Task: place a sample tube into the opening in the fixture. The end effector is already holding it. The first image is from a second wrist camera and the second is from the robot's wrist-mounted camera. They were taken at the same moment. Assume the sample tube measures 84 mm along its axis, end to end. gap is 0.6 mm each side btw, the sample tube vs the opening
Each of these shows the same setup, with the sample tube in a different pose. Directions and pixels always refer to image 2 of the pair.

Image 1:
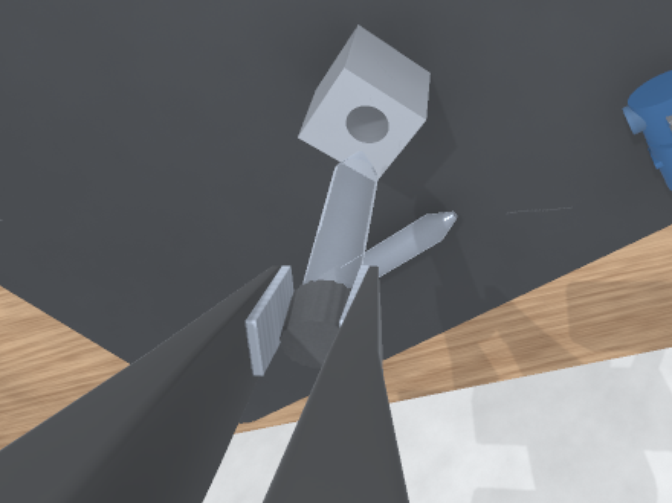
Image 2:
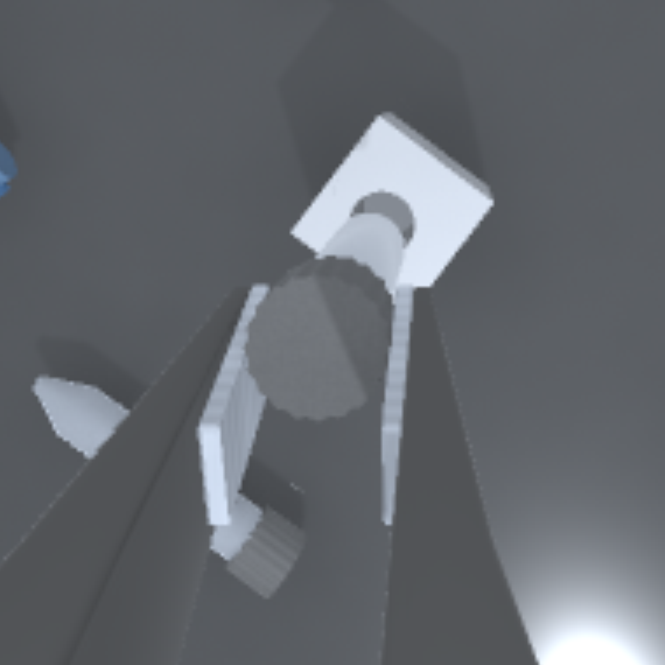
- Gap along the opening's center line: 20.5 mm

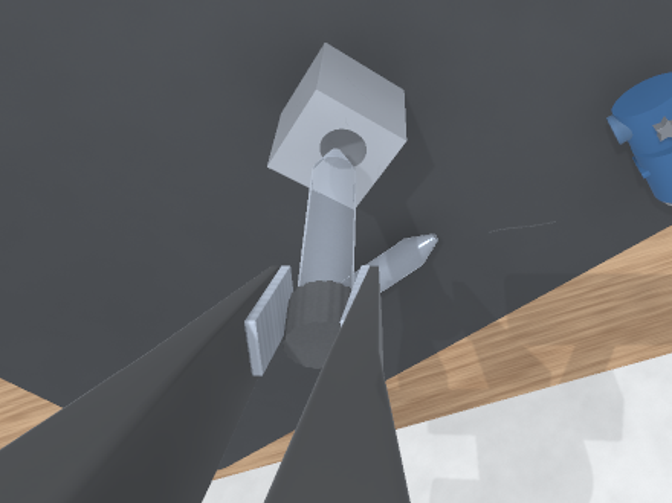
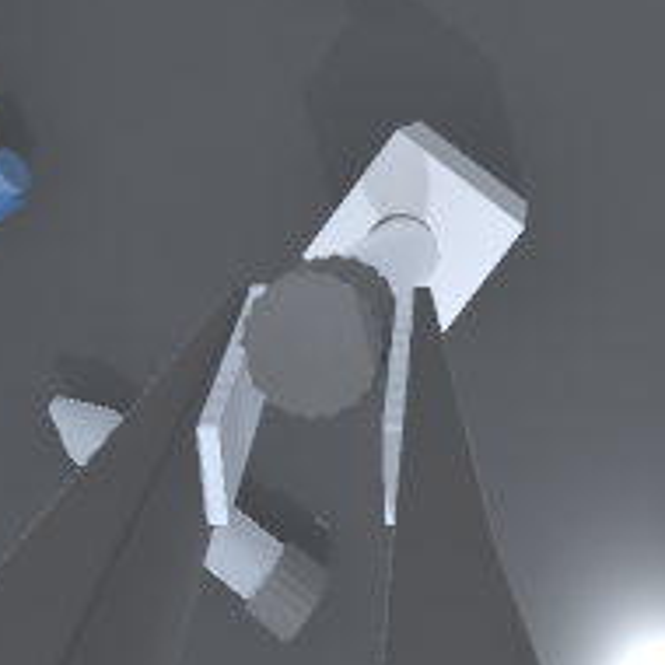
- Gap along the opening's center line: 0.2 mm

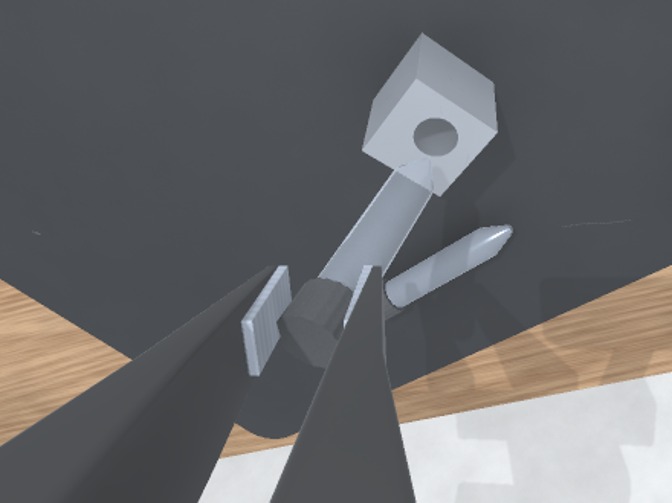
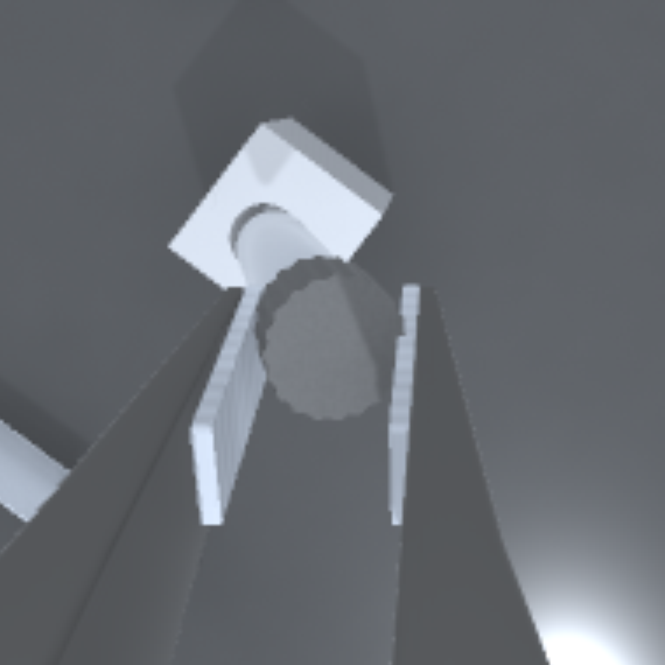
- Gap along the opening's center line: 12.0 mm
